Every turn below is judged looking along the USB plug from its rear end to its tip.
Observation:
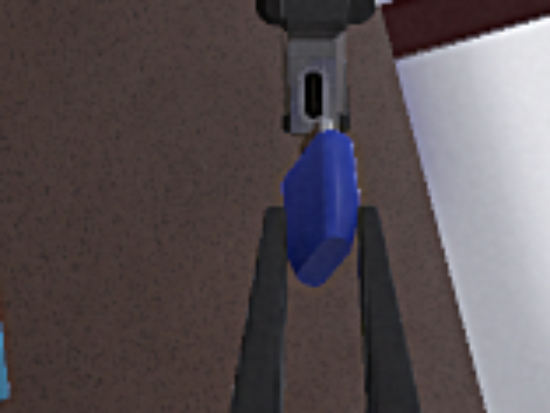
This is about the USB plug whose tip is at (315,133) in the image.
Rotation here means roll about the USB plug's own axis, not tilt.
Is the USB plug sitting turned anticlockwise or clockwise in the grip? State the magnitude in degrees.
clockwise, 32 degrees

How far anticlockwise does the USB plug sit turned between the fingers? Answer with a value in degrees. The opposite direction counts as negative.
-32
